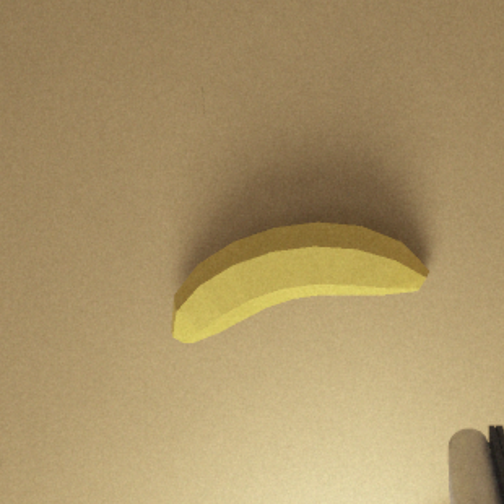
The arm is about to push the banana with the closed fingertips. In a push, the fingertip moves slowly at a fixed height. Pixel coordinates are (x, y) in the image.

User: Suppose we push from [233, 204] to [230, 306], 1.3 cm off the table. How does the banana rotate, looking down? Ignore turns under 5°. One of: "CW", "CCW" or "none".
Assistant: CCW
